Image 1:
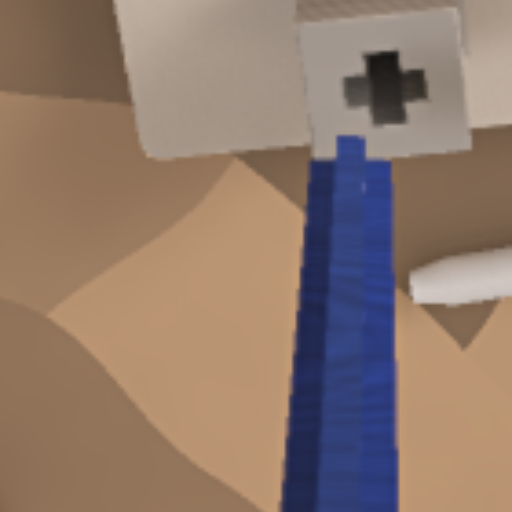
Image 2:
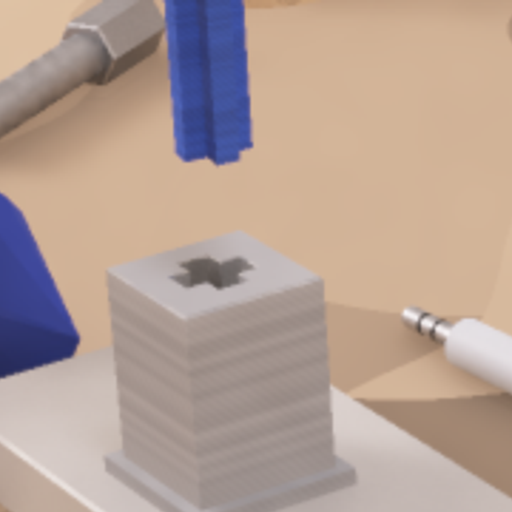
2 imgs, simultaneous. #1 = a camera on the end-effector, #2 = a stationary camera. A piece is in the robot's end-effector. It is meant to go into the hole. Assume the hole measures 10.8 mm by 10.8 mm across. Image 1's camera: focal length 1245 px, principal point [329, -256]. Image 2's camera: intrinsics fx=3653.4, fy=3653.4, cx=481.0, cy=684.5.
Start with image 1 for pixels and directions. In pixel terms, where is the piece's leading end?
[350, 171]
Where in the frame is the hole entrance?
[384, 89]
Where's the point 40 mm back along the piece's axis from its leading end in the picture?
[341, 452]
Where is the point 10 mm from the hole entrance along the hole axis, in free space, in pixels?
[387, 132]
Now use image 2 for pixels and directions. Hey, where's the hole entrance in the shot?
[213, 271]
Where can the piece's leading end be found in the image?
[214, 151]
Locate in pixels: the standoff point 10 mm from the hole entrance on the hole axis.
[208, 201]
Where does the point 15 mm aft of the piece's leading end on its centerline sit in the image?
[206, 41]
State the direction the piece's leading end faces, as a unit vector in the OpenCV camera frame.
[0.03, 0.86, 0.51]
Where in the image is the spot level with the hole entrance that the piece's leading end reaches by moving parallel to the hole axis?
[224, 283]
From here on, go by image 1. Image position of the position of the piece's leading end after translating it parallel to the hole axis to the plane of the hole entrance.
[350, 86]
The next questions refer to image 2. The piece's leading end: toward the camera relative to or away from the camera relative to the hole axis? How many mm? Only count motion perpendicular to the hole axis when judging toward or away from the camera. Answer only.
toward, 4.3 mm
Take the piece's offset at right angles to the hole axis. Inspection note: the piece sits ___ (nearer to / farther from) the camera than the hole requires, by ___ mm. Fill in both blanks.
Nearer to, 4.3 mm
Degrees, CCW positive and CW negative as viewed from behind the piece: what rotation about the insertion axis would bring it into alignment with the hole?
7°
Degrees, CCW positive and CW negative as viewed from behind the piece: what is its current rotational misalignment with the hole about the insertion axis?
-7°
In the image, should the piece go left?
Yes
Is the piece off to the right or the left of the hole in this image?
The right
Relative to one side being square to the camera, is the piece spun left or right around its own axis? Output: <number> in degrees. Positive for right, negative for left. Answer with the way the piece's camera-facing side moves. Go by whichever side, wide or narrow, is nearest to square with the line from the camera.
+22
